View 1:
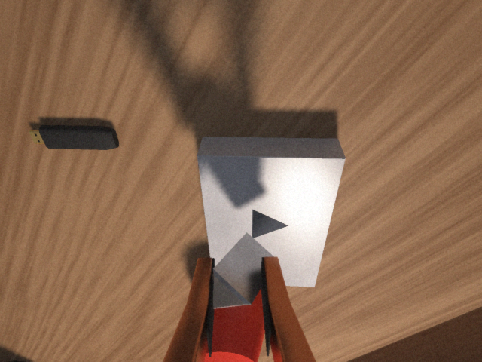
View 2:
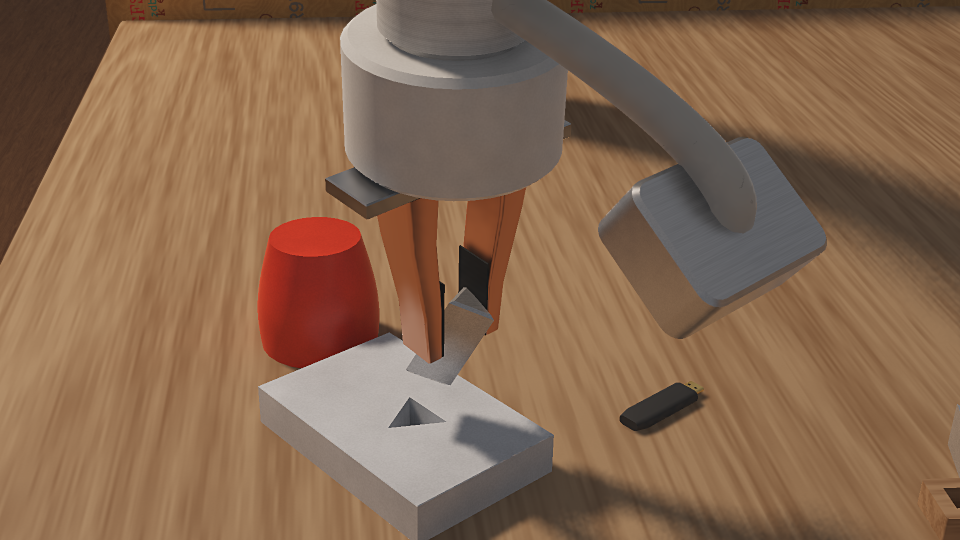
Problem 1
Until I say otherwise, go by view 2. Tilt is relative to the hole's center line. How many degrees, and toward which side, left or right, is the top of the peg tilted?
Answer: 28.7 degrees, right
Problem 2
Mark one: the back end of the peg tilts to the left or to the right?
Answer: right
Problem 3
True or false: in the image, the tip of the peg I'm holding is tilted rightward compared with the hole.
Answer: False
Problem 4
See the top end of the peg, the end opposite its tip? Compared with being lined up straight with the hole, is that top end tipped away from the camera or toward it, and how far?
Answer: Toward the camera, 2.6 degrees.
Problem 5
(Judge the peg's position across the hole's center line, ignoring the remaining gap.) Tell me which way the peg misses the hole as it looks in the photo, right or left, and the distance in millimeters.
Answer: Right, 4 millimeters
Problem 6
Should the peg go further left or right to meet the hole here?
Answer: left
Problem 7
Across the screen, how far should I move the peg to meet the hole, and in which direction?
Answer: 4 mm to the left
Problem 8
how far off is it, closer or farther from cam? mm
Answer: farther, 1 mm
